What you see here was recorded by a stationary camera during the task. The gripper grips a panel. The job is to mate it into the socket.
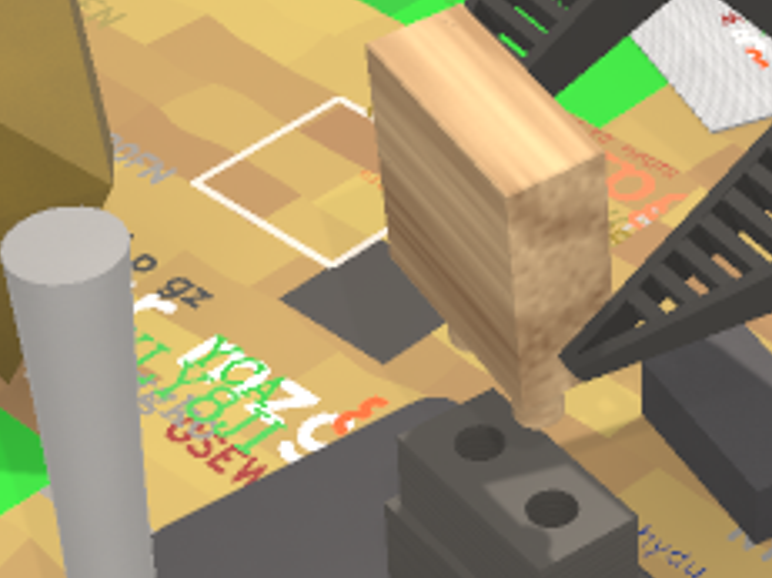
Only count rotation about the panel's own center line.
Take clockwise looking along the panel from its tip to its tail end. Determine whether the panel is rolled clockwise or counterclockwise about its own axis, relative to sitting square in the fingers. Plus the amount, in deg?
5° counterclockwise
